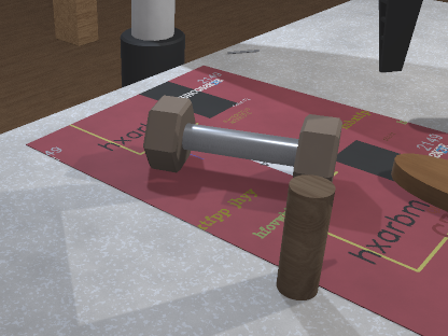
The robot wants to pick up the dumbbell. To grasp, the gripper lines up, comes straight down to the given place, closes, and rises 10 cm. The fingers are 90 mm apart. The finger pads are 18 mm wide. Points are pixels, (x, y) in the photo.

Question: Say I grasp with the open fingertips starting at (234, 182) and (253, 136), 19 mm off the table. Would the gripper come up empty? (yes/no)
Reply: no
